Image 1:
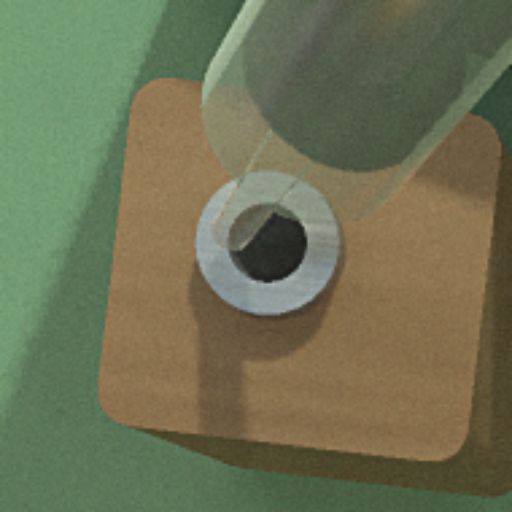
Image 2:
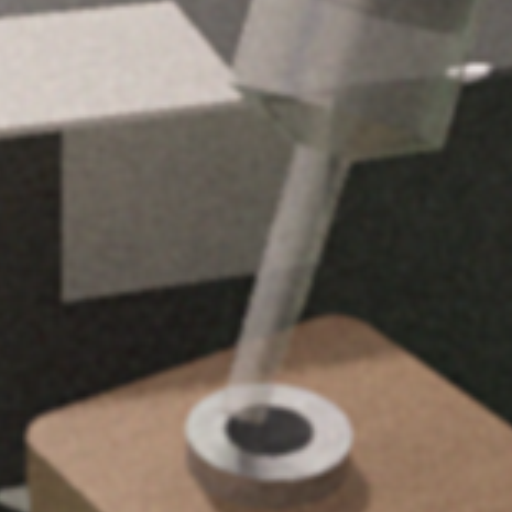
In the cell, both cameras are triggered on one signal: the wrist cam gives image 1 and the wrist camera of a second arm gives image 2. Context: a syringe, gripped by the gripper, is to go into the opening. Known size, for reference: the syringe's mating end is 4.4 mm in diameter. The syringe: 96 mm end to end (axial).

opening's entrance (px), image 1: [267, 242]
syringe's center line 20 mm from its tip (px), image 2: [315, 177]
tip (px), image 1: [230, 232]
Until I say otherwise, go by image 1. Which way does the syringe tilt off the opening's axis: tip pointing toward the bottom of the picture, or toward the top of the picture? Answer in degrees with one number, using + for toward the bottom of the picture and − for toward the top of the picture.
10
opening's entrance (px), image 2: [269, 430]
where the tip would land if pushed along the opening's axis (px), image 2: [240, 440]
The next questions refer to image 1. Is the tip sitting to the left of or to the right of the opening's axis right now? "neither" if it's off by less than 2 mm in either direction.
left
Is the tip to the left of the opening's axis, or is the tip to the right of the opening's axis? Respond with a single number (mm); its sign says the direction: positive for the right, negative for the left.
-2.8
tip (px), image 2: [241, 416]
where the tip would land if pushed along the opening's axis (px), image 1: [237, 237]
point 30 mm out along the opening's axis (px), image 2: [293, 95]
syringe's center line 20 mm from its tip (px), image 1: [292, 147]
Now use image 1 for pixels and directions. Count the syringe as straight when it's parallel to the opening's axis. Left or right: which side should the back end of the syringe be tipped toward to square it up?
Left
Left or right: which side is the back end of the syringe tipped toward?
Right
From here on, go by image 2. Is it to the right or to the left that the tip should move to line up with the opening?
right
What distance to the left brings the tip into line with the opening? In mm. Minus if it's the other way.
-2.3
